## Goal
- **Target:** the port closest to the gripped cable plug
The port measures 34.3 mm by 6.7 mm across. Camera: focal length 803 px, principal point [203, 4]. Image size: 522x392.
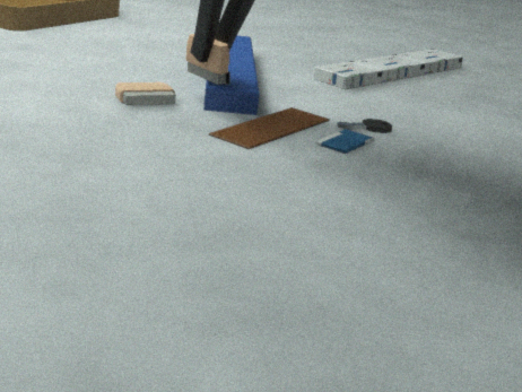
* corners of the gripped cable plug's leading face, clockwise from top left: [186, 71], [194, 70], [225, 83], [217, 84]

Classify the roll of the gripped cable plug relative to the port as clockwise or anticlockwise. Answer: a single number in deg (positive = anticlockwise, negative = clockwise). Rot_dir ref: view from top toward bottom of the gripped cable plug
40

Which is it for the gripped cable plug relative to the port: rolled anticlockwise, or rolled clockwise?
anticlockwise

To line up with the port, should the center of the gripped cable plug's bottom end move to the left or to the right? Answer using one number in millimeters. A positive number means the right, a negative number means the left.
12.8

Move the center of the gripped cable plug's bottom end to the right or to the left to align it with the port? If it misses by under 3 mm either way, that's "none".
right
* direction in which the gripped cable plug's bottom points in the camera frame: [-0.07, 0.98, 0.20]
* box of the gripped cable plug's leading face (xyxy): [186, 70, 225, 84]
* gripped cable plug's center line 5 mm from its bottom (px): [206, 70]
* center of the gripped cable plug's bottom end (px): [205, 77]
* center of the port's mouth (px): [224, 77]
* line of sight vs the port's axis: 75°

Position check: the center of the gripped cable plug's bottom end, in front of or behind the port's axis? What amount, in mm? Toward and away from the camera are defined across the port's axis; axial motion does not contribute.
Can't tell exactly from this view: somewhere between 13.0 mm in front and 0.0 mm. A closer look or another angle would help.
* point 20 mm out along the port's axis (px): [227, 49]
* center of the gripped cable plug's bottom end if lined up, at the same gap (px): [224, 76]
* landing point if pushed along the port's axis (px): [205, 78]

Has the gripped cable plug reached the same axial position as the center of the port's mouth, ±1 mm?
yes
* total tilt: 2°
